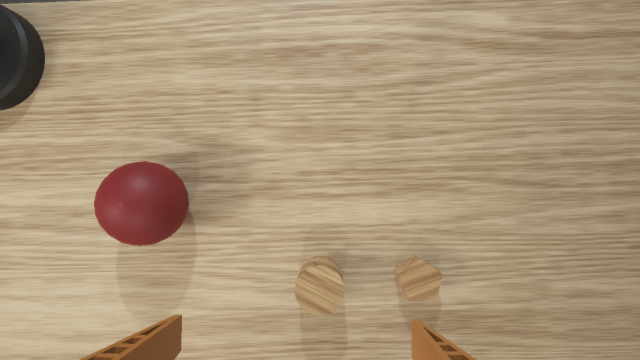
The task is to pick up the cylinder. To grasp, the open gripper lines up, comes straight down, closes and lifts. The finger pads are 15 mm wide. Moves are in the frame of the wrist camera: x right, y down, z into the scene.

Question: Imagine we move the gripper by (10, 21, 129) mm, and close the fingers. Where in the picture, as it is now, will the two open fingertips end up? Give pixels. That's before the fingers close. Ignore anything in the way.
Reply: (258, 286) and (380, 288)

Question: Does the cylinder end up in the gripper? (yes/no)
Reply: yes

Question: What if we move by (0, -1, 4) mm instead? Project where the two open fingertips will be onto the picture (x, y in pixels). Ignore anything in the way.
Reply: (185, 327) and (409, 332)

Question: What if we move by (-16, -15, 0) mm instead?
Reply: (145, 297) and (374, 302)

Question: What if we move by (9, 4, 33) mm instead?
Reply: (225, 311) and (412, 315)

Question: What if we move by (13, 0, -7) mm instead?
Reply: (206, 339) and (447, 345)
